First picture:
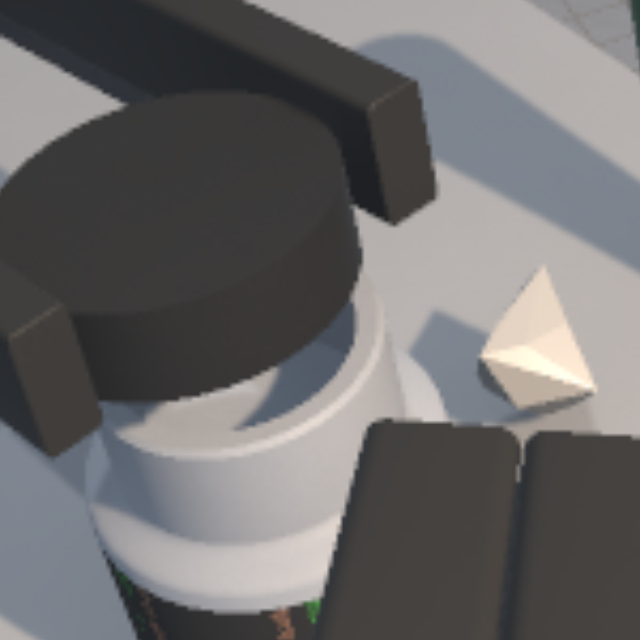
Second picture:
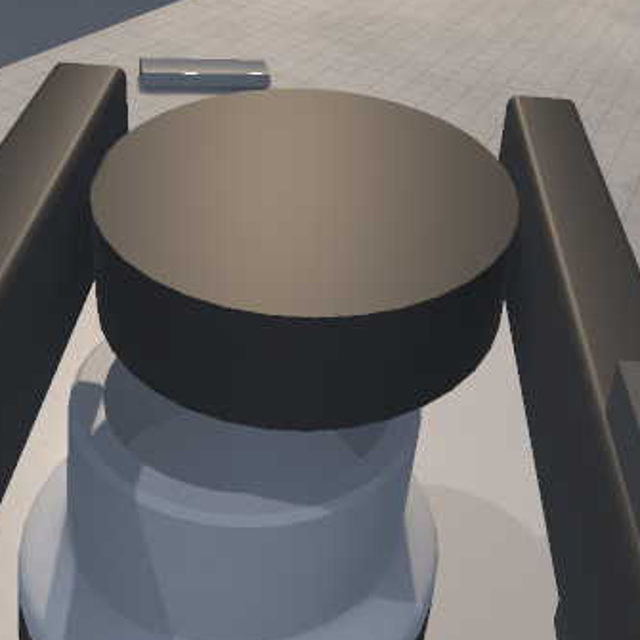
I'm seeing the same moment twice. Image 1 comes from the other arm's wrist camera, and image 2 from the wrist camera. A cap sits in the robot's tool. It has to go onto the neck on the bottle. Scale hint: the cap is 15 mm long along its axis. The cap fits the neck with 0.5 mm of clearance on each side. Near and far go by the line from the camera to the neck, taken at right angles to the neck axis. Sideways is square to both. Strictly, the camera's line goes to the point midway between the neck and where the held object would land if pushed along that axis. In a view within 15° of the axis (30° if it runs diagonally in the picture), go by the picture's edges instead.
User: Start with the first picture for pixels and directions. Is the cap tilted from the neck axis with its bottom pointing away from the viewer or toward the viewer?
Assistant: Toward
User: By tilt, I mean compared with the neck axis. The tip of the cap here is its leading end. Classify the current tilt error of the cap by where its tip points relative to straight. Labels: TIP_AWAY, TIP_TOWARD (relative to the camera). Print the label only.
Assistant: TIP_TOWARD
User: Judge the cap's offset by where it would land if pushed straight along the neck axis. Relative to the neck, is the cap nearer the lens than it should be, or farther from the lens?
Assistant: Nearer
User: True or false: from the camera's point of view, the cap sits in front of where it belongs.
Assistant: True
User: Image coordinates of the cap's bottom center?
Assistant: [185, 284]
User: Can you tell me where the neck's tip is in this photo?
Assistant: [230, 338]
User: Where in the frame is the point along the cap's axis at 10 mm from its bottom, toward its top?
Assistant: [168, 224]
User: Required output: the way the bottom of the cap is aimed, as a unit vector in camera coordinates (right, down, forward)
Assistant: [0.07, 0.72, 0.69]
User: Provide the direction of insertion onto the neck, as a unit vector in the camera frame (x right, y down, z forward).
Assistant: [0.04, 0.66, 0.75]
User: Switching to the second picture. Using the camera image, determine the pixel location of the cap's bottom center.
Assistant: [304, 284]
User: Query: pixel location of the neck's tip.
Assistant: [251, 386]
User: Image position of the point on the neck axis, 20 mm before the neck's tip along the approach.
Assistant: [265, 249]
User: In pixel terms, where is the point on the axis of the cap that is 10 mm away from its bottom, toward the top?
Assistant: [308, 215]
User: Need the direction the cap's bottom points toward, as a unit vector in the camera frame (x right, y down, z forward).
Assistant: [-0.10, 0.89, 0.45]
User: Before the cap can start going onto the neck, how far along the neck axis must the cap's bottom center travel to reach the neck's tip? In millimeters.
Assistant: 14.9 mm
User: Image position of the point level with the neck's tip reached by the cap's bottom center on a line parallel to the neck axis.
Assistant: [292, 383]
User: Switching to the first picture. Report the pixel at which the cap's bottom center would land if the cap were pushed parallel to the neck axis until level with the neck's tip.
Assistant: [208, 363]
